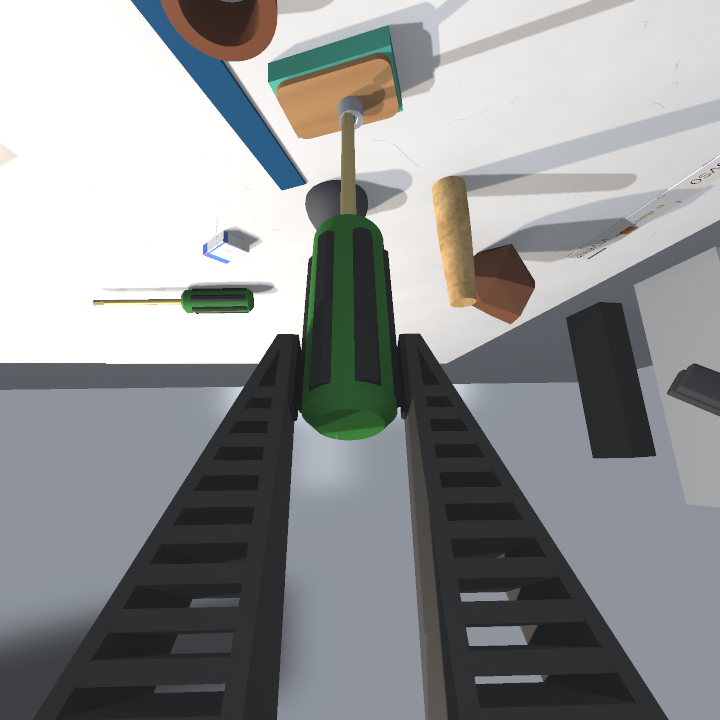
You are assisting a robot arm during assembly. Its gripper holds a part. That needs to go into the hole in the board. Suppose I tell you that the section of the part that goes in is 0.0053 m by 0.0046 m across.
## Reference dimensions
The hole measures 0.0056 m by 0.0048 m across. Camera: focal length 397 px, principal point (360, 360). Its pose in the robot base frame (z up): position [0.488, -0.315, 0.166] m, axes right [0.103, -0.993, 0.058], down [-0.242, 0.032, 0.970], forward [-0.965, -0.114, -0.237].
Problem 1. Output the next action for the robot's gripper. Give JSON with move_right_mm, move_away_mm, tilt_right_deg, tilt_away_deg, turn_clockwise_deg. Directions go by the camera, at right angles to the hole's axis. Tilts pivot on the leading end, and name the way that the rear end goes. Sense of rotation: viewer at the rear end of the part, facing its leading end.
{"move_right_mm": 1.4, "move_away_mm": 4.1, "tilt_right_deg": 1, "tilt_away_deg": 21, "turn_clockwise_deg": -17}

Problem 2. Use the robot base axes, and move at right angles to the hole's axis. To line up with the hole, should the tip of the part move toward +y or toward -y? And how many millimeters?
1.9 mm -y

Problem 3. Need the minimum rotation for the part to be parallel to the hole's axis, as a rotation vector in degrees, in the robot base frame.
[4, -21, 0]

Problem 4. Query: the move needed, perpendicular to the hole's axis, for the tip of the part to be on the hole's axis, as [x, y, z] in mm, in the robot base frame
[-3.9, -1.9, 0.0]

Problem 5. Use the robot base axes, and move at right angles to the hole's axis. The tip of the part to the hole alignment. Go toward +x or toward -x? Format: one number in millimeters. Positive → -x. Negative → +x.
3.9
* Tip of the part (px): (347, 118)
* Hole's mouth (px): (351, 120)
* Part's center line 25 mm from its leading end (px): (348, 147)
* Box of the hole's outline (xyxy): [345, 115, 357, 125]
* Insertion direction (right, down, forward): [-0.06, -0.97, 0.24]
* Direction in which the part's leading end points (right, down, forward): [-0.02, -0.82, 0.57]
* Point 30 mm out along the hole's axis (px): (354, 178)
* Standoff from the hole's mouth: 2.8 mm
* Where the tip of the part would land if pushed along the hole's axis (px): (347, 112)
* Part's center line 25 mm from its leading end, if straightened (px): (350, 167)
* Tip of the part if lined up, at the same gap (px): (351, 125)
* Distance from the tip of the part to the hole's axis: 4.4 mm
